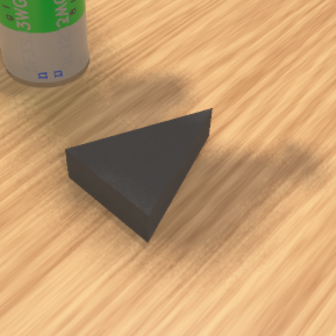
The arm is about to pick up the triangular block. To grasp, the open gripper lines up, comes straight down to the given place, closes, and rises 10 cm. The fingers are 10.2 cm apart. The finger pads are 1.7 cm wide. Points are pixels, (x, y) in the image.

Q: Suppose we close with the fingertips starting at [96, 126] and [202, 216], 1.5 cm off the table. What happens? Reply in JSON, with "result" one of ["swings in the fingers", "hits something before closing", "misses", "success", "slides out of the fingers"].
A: {"result": "success"}
